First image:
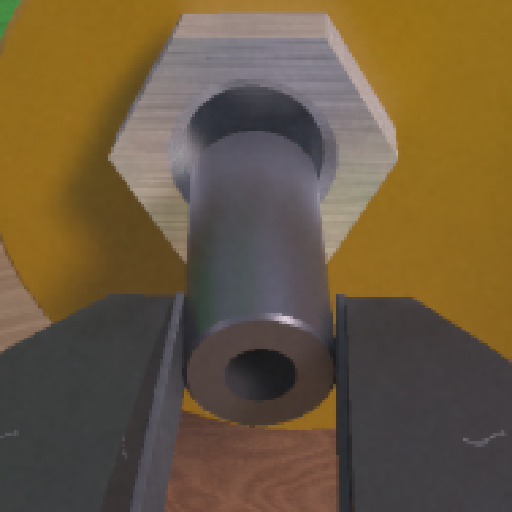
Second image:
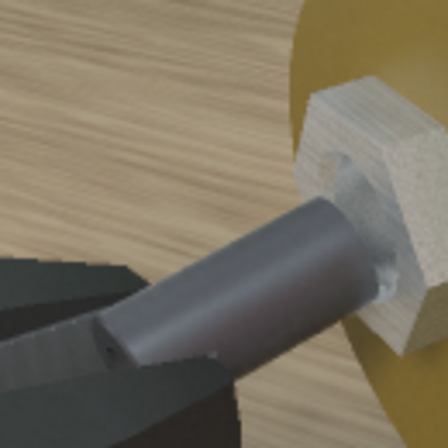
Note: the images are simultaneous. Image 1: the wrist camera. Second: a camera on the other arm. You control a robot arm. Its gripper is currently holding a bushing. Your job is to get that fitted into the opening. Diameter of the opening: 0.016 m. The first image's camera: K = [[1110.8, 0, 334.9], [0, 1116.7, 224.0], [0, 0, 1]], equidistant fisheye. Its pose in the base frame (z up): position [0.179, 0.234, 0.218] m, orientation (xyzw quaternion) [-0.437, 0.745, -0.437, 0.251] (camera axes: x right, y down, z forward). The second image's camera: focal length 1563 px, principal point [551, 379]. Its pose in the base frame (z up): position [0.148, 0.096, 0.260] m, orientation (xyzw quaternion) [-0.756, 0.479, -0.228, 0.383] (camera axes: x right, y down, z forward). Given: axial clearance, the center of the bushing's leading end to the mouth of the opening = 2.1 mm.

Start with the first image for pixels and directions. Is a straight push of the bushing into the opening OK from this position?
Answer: Not yet. Swing the bushing's rear end 5° left and 7° to the near side, pivoting on its tip. Shift the bushing 2.2 mm to the near side. Then push it straight in.

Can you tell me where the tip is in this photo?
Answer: [253, 185]

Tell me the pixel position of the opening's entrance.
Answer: [252, 157]

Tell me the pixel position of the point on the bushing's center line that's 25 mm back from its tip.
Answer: [259, 341]

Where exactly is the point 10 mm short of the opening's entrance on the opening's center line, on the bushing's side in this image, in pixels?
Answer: [246, 201]

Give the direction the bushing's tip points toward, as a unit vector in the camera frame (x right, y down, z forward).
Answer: [-0.08, -0.60, 0.80]

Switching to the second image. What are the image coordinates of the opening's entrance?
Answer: [356, 227]

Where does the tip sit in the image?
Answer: [343, 250]

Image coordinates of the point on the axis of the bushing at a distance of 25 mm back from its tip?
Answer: [159, 353]

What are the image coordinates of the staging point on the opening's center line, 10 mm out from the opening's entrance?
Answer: [280, 254]

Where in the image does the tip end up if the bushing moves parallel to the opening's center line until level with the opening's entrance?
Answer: [359, 244]

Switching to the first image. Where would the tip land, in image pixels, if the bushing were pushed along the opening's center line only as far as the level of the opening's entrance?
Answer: [254, 176]

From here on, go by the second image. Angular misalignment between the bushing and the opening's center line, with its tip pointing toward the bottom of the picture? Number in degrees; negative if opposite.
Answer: -9

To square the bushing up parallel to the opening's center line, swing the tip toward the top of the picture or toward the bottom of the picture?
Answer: Down
